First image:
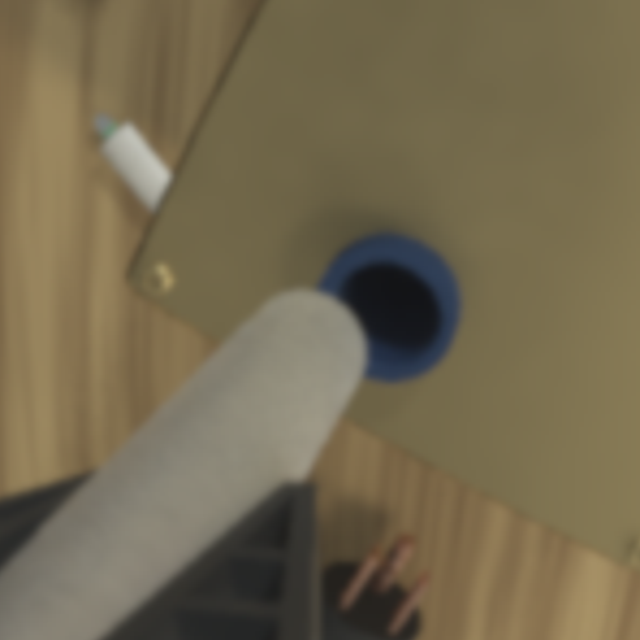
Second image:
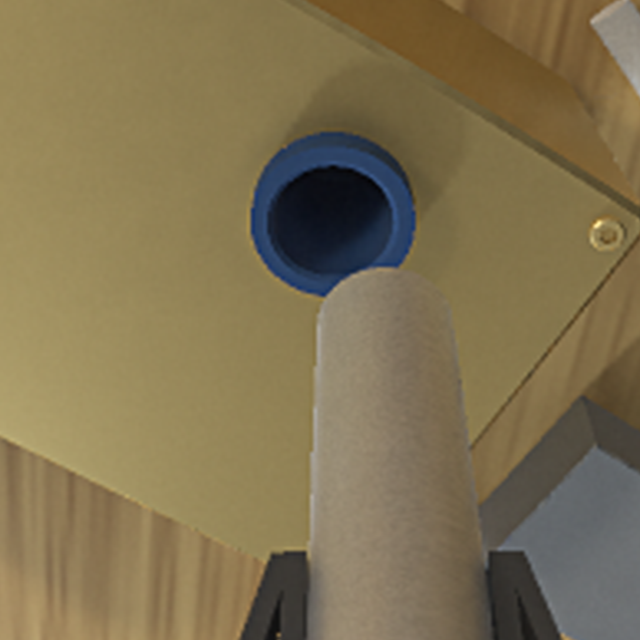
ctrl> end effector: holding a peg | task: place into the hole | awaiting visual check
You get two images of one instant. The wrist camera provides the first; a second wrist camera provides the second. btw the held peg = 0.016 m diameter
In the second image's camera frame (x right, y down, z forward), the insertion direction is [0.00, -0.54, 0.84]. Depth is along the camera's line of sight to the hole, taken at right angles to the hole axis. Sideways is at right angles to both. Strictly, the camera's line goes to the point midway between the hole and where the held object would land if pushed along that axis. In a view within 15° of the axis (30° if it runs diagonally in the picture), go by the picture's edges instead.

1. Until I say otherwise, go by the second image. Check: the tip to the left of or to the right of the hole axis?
Right
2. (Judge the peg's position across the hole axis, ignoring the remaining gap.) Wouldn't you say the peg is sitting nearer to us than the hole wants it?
No
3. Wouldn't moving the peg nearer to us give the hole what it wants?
Yes
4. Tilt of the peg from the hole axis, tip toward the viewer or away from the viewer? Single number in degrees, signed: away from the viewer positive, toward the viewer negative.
-4.7
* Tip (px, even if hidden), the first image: (308, 347)
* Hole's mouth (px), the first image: (384, 315)
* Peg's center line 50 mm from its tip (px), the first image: (174, 524)
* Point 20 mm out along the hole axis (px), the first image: (358, 370)
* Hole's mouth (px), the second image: (332, 224)
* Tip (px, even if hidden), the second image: (385, 322)
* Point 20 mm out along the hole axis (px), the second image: (330, 292)
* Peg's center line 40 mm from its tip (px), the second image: (396, 564)
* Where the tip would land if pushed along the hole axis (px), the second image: (380, 247)
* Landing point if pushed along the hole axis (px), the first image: (341, 292)
